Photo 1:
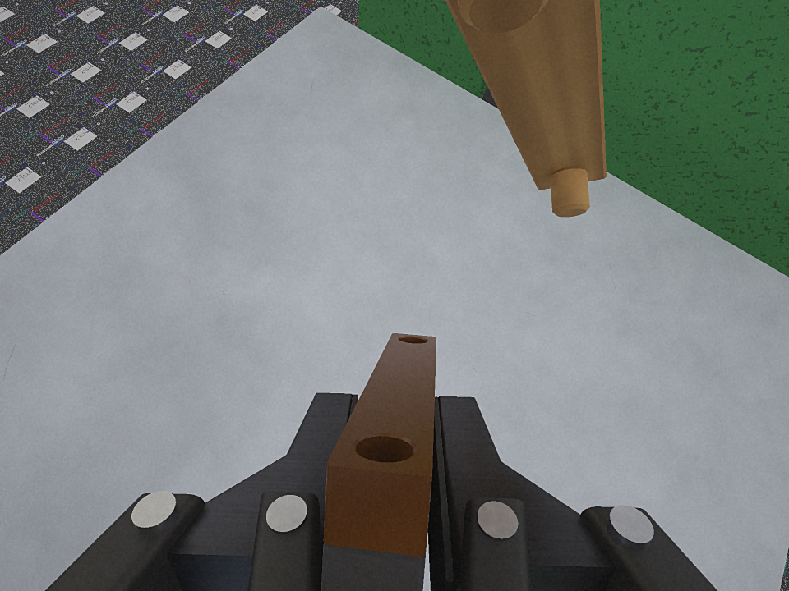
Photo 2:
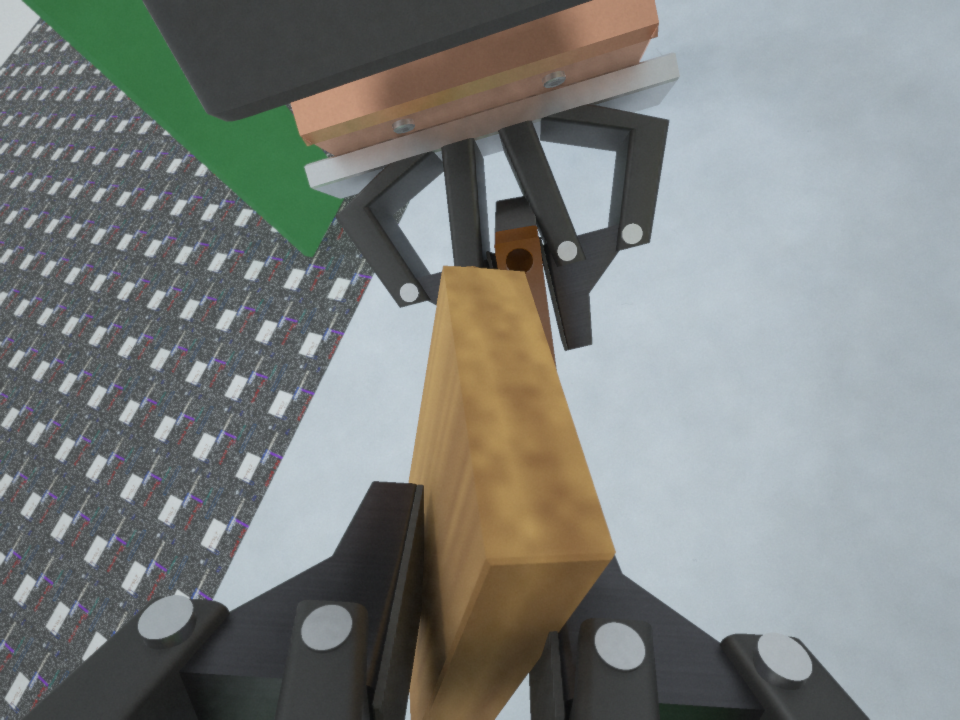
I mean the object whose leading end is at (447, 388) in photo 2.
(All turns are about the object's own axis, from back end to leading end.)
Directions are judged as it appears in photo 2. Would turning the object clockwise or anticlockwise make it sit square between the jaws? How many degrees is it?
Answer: 9° anticlockwise

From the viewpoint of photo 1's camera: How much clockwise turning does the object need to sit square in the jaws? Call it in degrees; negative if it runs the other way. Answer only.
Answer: 9

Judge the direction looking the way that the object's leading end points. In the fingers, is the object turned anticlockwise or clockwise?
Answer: clockwise

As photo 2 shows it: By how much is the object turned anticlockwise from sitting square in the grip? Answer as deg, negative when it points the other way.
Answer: -9
